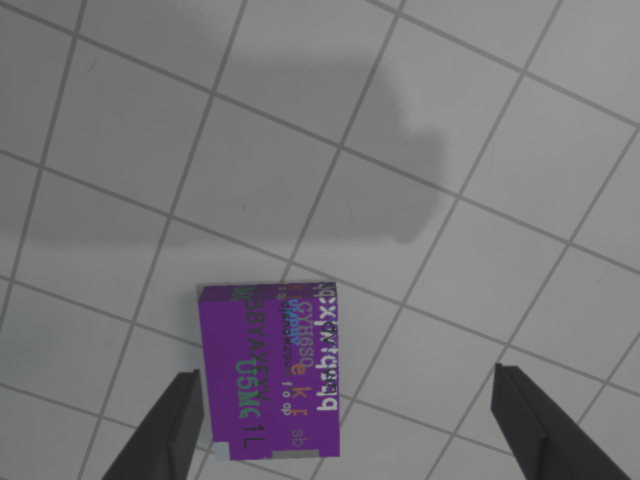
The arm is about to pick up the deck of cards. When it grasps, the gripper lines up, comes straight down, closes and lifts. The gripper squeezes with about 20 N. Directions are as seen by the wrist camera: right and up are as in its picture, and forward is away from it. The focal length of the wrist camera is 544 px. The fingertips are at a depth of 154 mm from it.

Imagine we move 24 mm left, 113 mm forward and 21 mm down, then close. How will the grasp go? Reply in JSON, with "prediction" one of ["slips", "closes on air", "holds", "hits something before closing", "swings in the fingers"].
{"prediction": "holds"}
